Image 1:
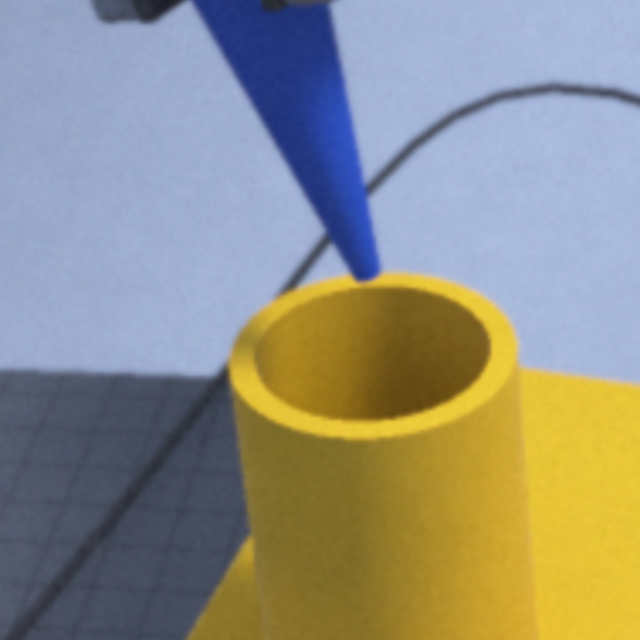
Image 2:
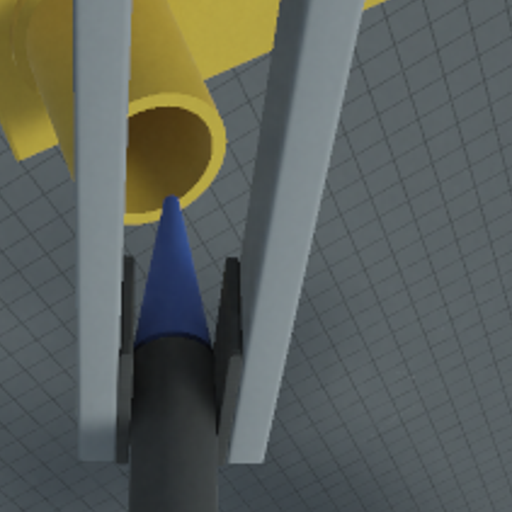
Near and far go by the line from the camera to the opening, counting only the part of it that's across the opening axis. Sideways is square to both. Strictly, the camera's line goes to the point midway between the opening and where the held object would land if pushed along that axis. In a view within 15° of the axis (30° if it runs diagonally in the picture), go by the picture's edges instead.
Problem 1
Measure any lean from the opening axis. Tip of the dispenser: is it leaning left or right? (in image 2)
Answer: Right.
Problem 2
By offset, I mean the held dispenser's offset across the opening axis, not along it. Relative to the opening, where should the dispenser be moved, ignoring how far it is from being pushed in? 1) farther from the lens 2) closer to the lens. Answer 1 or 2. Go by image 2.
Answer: 2
